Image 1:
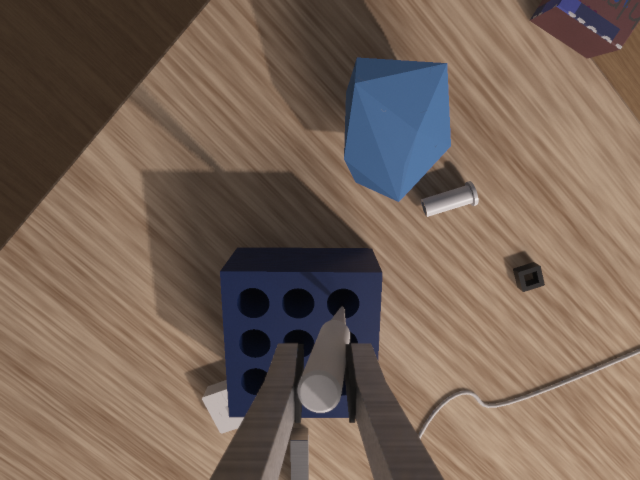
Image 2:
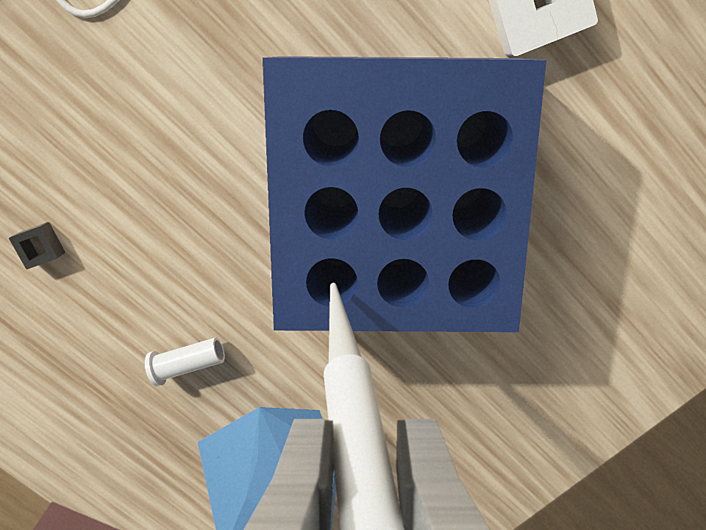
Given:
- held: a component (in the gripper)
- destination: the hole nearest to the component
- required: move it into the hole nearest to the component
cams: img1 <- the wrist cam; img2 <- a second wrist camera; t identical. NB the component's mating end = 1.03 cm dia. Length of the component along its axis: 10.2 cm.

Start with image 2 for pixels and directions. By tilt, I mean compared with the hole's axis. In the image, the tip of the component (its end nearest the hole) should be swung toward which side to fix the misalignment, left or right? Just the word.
right

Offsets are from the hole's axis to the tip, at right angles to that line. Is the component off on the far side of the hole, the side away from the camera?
No

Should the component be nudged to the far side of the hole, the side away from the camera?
Yes

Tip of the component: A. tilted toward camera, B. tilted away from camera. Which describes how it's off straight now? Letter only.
A

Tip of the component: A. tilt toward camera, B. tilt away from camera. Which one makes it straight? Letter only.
B

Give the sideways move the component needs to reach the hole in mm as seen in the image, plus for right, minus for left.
-0.6 mm
